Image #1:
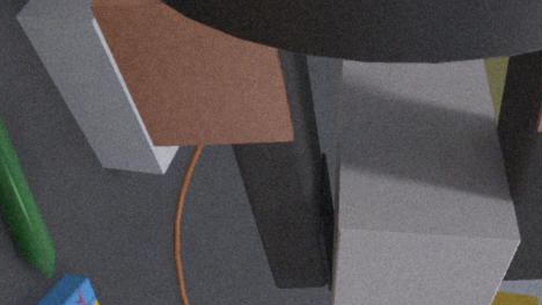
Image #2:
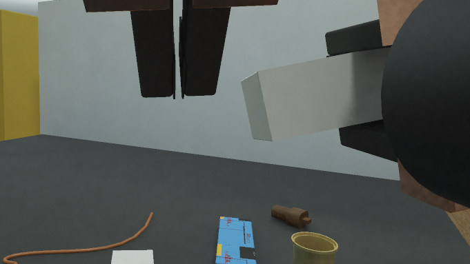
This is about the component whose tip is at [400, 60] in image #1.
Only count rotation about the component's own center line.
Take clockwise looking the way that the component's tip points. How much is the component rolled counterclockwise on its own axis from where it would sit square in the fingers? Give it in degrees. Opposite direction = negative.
-8
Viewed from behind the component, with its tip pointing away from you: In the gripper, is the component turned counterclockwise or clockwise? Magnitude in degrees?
8° clockwise
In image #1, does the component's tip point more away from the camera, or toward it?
away
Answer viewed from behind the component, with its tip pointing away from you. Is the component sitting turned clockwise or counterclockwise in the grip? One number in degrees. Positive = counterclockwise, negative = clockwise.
-8
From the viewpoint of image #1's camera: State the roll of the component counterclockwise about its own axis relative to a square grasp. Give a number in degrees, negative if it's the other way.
-8
